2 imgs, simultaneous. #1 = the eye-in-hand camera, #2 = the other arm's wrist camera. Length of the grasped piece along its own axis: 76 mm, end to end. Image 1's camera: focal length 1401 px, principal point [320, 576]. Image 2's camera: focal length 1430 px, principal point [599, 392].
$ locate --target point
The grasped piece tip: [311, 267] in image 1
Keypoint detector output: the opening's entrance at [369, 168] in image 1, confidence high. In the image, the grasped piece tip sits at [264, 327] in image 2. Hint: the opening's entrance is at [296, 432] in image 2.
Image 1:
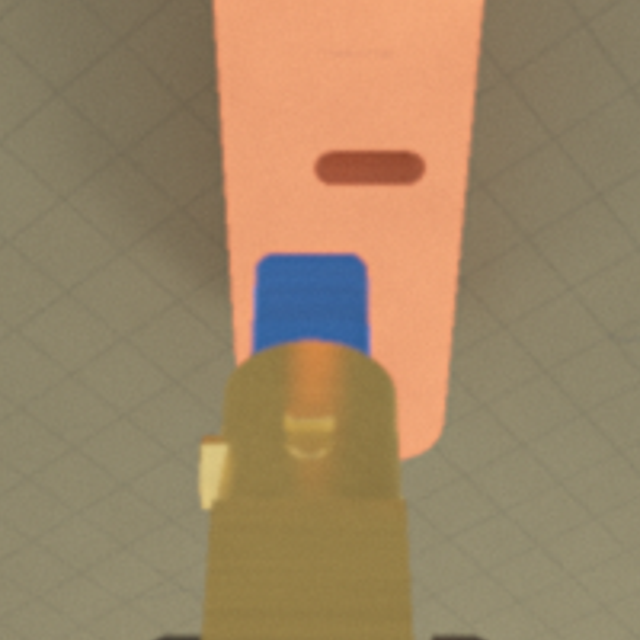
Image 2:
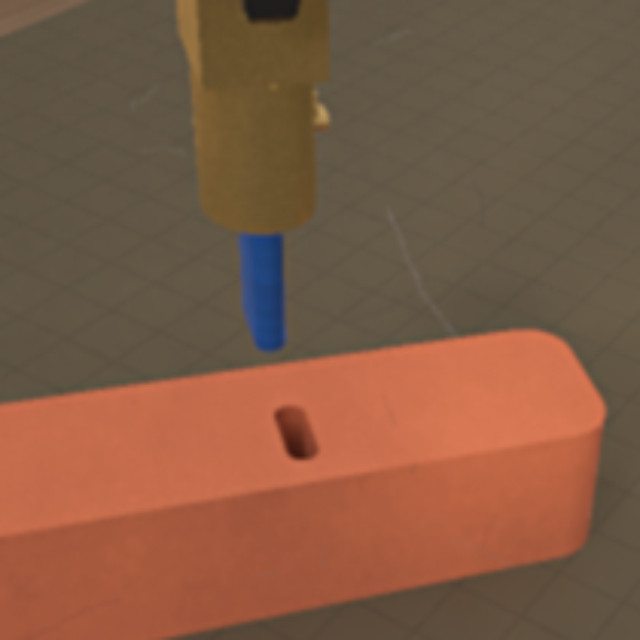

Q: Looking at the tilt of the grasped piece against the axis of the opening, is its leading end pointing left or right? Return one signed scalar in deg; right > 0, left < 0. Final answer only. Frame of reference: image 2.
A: 0
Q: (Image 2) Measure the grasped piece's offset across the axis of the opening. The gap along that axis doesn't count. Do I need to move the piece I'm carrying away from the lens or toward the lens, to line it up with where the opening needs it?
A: I need to move it toward the lens.
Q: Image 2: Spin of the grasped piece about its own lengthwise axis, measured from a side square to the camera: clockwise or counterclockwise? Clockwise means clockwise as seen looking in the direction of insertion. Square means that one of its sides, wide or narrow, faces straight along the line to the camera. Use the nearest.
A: counterclockwise
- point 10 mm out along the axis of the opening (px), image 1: [371, 218]
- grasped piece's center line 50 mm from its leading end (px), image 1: [308, 604]
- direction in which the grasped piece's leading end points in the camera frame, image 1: [0.00, -0.77, 0.63]
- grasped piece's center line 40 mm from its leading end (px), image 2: [253, 83]
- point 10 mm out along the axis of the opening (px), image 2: [294, 380]
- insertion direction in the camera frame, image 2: [-0.11, 0.79, 0.61]
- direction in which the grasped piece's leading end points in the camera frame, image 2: [-0.11, 0.79, 0.60]
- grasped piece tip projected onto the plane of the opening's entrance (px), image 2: [267, 407]
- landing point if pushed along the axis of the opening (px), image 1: [312, 188]
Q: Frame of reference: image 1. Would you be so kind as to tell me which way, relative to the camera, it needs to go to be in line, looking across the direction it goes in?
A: Toward the camera
